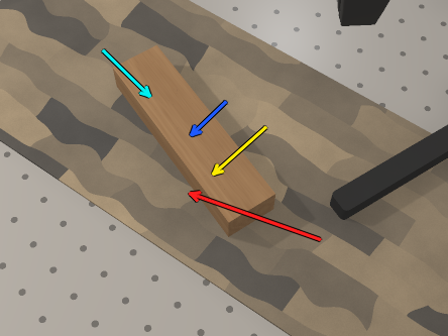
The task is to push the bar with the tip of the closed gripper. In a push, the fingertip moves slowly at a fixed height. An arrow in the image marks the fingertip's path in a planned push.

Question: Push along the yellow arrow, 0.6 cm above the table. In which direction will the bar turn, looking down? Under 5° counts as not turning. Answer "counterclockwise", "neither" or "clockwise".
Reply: clockwise
